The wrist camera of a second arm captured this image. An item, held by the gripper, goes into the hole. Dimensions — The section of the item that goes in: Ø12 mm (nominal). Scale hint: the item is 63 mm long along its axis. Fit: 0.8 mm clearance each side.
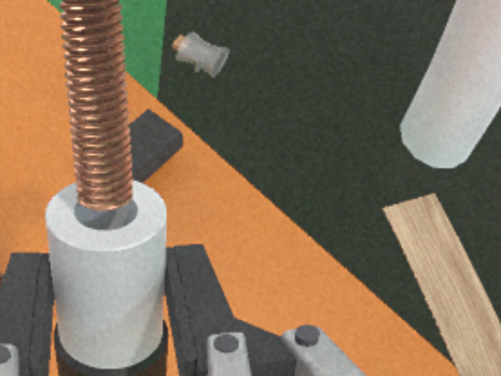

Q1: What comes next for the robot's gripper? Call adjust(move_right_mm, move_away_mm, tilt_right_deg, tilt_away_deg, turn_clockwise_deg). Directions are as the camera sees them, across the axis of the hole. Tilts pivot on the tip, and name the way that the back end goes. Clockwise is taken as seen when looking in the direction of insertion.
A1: adjust(0.0, 0.4, 2, -7, 0)

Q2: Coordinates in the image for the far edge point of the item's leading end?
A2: [105, 184]

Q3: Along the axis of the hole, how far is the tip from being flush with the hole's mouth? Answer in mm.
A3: 3.6 mm

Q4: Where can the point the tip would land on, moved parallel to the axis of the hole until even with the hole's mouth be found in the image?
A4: [106, 211]
